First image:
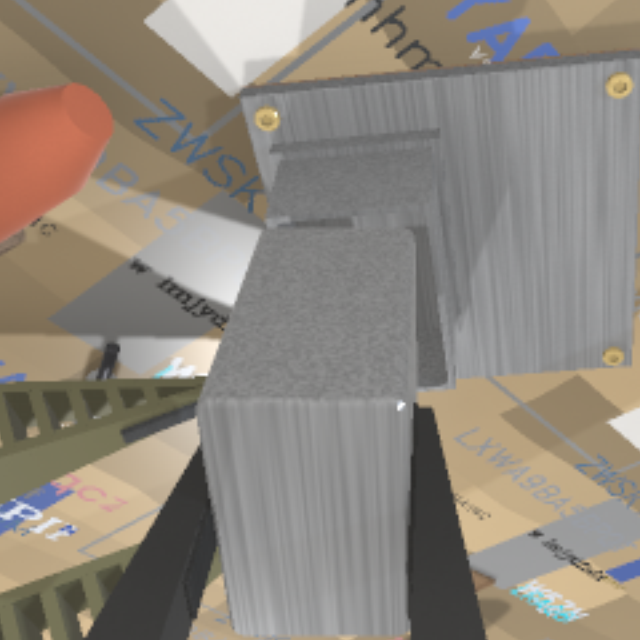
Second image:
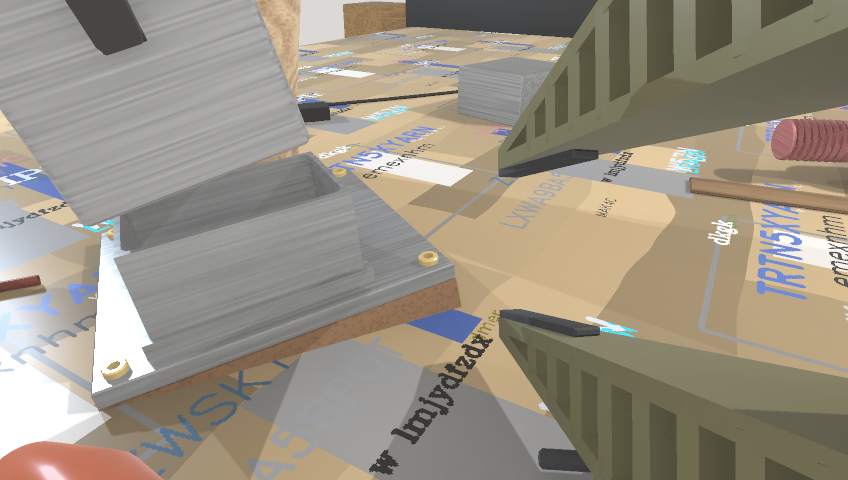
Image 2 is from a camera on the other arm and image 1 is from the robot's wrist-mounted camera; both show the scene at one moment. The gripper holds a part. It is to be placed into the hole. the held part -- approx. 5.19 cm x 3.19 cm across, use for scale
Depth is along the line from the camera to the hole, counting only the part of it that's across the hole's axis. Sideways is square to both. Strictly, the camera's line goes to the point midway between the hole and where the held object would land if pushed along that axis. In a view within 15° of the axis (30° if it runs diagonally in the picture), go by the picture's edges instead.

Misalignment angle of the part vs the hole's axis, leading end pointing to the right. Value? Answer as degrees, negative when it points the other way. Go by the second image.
10
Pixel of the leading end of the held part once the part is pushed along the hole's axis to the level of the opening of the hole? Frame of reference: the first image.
(347, 298)
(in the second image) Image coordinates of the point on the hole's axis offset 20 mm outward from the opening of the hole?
(206, 122)
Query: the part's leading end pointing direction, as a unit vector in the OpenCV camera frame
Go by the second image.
[0.25, 0.81, 0.54]
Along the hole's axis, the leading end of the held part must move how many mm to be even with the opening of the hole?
11.9 mm
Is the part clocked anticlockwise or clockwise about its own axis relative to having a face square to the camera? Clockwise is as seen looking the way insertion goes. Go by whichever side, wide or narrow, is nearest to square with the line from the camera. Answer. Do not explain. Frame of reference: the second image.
Clockwise
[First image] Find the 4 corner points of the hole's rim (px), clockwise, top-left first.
(272, 223), (425, 210), (449, 385), (319, 395)
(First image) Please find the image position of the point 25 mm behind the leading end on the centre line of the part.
(332, 403)
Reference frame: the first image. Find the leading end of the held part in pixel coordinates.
(343, 334)
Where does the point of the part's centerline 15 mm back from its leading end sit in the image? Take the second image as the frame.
(170, 104)
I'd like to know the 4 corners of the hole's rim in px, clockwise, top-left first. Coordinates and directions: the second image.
(119, 201), (307, 153), (343, 190), (120, 253)
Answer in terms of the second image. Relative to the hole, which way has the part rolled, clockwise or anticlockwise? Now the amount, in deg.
6 deg clockwise
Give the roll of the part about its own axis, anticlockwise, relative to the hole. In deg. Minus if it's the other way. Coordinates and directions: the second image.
-6
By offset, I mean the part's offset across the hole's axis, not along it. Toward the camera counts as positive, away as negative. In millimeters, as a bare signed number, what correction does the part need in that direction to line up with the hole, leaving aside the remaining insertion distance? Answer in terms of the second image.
-4.1
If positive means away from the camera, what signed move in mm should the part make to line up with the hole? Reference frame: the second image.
+4.1 mm
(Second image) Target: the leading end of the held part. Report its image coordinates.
(201, 162)
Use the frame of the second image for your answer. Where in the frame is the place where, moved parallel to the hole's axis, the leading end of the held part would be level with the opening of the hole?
(215, 205)
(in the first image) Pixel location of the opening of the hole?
(367, 310)
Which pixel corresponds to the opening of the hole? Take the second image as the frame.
(228, 195)
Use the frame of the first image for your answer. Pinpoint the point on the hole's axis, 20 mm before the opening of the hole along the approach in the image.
(362, 371)
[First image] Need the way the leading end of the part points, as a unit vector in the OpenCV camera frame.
[0.00, -0.50, 0.86]
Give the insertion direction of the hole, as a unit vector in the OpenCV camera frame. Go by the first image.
[0.00, -0.64, 0.77]
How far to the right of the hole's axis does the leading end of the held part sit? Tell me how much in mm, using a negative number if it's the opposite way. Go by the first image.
-4.8
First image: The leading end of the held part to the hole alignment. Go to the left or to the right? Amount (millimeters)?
4.8 mm right
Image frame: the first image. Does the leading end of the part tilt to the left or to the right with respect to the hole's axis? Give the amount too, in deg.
1 deg right
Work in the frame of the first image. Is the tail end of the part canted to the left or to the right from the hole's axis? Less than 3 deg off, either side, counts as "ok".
ok
